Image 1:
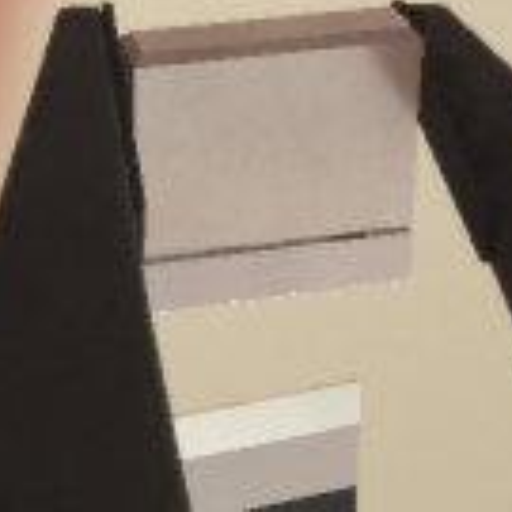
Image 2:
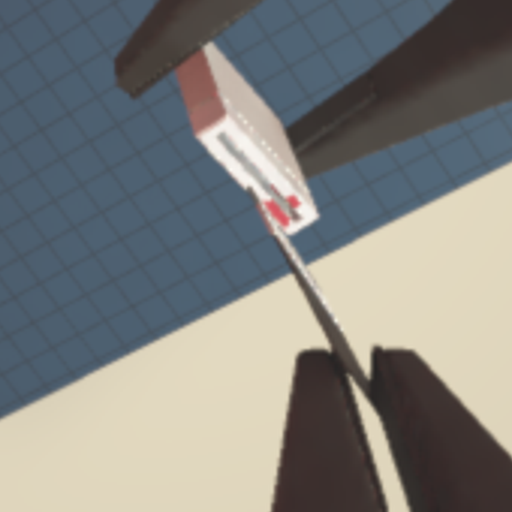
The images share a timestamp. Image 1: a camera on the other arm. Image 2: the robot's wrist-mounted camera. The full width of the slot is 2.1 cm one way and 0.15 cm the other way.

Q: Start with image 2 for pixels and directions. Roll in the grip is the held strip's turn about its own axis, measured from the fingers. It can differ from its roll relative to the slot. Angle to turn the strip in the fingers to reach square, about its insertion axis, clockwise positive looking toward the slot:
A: +30°

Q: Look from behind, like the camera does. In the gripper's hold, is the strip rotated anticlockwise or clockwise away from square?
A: It's rotated anticlockwise by 30 degrees.

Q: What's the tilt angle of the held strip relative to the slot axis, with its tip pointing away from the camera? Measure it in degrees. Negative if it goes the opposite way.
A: 3

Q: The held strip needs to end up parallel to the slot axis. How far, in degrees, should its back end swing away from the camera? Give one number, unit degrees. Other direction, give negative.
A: 3

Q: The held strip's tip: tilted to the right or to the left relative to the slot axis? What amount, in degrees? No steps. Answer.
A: Left, 5 deg

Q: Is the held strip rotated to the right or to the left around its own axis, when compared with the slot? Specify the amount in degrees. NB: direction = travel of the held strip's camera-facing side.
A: Right, 7 deg

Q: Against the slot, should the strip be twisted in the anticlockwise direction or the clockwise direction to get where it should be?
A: anticlockwise
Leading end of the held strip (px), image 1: [257, 399]
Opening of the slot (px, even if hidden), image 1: [262, 280]
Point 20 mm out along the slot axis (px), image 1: [256, 476]
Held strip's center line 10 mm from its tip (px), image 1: [255, 505]
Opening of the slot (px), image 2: [259, 179]
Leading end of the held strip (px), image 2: [282, 234]
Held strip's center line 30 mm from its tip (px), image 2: [371, 403]
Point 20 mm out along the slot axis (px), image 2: [297, 282]
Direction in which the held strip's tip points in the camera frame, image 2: [-0.22, -0.45, 0.87]
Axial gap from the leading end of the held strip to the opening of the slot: 11.7 mm
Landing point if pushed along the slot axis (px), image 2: [260, 177]
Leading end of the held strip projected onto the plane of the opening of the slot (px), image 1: [261, 283]
